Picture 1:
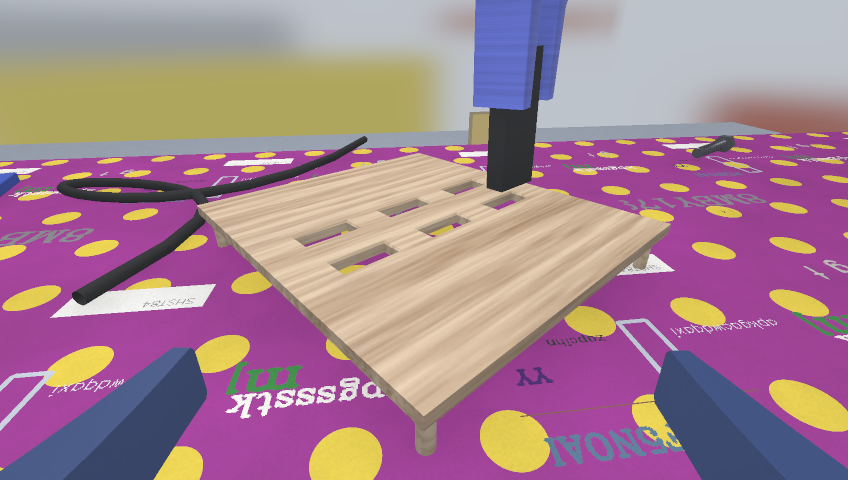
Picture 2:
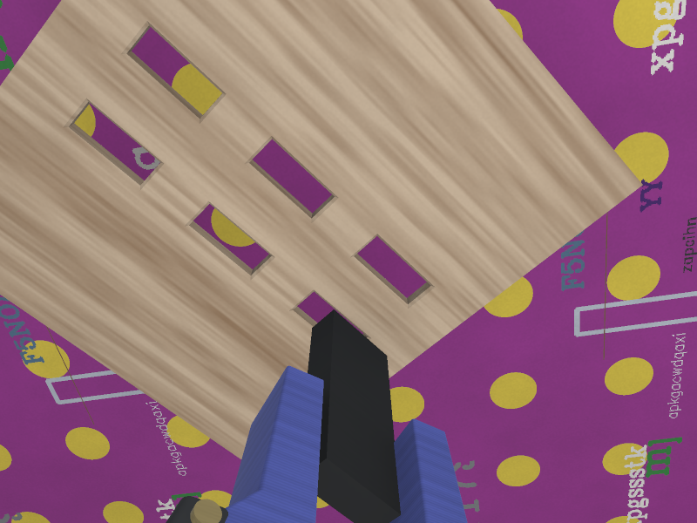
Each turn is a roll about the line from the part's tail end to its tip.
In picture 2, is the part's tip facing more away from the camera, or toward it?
away
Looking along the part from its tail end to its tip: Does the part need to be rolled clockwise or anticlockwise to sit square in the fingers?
anticlockwise
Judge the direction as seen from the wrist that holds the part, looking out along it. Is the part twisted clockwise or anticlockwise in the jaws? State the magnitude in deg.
clockwise, 17°
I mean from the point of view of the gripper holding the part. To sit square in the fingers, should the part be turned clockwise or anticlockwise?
anticlockwise
